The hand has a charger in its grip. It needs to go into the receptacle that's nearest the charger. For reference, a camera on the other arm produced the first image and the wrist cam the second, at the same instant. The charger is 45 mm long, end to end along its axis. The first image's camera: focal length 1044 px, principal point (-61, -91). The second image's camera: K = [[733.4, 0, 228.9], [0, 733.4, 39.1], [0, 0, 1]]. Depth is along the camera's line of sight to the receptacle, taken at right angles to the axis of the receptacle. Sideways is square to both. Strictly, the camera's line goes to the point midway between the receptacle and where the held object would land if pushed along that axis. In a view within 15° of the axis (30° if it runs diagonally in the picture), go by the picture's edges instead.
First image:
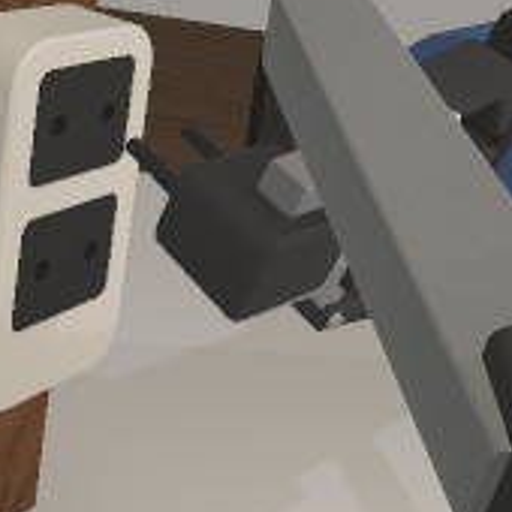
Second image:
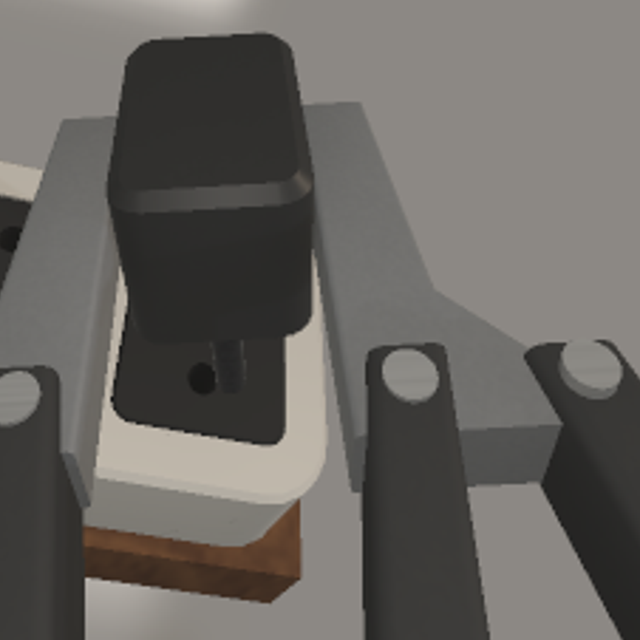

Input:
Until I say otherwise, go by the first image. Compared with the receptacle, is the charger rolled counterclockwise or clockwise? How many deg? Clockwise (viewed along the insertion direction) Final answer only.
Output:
counterclockwise, 4°
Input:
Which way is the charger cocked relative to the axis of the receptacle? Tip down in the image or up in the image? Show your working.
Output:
Tip at (159, 136)
30 mm back along its center line: (248, 222)
If it were straight, that would be at (270, 181)
The difference has a component of 47.0 px down in the image
At about 4.56 px/mm, that's 47.0 / 4.56 = 10.3 mm
Its rear end leans asin(10.3 / 30) = 20° that way, so its tip points up in the image
Answer: up
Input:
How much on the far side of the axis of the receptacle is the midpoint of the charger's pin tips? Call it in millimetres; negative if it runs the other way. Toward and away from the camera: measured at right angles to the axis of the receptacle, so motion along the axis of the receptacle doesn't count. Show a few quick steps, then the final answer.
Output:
The first image: tip at (159, 136), receptacle at (84, 119)
The second image: tip at (229, 325), receptacle at (207, 326)
Let g be the gap along the axis, d the offset away from the first image's camera, and s the offset downward in the first image
s ≈ -3.2 mm
In the first image it looks 18.0 mm out along the axis: 0.82 g + 0.58 d = 18.0
In the second image it looks 1.8 mm out along the axis: 0.51 g - 0.86 d + 0.03 s = 1.8
Solving: g = 16.6 mm, d = 7.6 mm
Answer: 7.6
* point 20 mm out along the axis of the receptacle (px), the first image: (149, 146)
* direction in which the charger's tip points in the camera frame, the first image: [-0.51, -0.49, 0.70]
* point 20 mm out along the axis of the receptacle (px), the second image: (237, 266)
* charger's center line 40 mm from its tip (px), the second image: (211, 130)
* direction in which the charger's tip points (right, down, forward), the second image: [0.06, 0.83, 0.55]
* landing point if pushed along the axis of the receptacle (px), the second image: (203, 372)
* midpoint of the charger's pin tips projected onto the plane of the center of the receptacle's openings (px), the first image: (105, 114)
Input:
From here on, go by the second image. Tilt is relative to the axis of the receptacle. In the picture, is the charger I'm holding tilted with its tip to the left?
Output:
No
